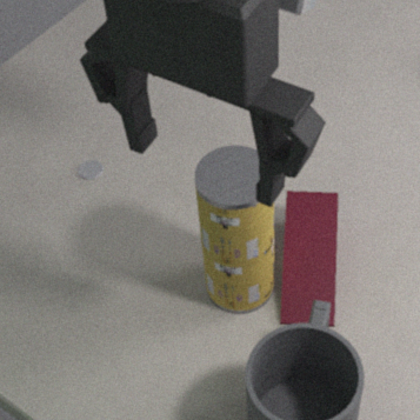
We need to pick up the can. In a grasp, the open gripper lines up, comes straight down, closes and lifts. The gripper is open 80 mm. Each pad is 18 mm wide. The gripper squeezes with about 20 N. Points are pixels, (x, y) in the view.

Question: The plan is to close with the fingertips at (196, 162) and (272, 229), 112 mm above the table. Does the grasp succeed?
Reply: Yes
